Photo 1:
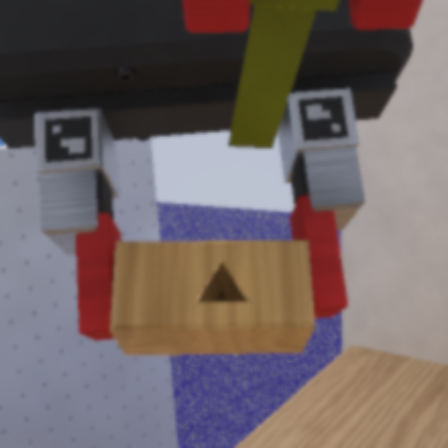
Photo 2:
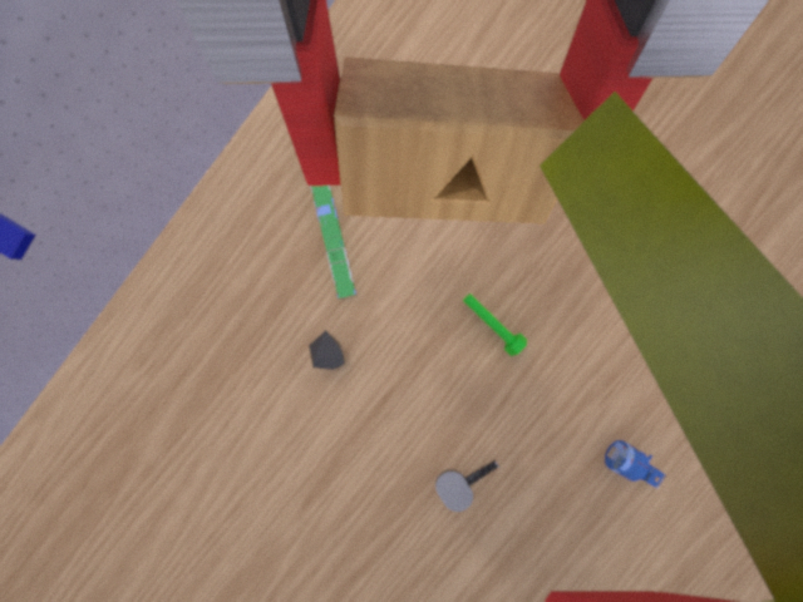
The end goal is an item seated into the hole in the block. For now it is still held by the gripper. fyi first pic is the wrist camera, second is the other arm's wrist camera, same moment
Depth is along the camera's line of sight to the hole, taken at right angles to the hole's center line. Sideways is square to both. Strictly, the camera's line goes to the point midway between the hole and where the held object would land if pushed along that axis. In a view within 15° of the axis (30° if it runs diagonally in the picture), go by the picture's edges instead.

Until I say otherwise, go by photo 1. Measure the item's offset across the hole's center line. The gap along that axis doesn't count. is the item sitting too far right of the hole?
yes
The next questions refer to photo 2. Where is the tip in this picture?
(588, 143)
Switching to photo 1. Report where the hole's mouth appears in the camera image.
(222, 287)
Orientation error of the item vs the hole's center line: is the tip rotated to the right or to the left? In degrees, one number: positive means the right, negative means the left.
-5
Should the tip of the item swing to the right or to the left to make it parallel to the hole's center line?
Right
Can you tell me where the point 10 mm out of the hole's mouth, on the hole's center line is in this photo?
(222, 272)
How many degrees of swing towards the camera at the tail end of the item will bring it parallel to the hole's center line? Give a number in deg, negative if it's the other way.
1
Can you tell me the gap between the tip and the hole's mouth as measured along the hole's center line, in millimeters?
25.1 mm
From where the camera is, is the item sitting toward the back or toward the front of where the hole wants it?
back
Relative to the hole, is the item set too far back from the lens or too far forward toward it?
Too far back from the lens, 25.5 mm.
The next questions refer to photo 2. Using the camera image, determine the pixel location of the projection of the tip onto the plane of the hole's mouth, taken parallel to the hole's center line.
(537, 50)
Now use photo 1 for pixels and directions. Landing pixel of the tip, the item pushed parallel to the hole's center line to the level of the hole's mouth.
(244, 193)
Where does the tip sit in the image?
(249, 137)
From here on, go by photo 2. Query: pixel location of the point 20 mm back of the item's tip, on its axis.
(684, 279)
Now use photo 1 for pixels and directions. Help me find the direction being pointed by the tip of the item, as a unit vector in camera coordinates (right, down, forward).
[-0.12, 0.42, 0.90]
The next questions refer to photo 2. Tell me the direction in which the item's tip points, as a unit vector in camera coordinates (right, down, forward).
[-0.12, -0.82, 0.56]
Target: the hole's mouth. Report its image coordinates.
(464, 187)
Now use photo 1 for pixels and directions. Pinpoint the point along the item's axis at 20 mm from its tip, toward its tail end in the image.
(265, 74)
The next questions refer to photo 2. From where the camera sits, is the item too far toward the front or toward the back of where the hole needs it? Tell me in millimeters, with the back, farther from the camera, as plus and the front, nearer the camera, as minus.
-18.6 mm
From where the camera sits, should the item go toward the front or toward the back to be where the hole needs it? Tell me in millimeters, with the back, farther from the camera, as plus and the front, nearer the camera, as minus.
+18.6 mm
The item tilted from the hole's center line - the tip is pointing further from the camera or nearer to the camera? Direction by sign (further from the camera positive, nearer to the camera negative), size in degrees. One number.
-2
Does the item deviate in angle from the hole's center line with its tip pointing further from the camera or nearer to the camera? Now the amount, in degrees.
Nearer, 2°
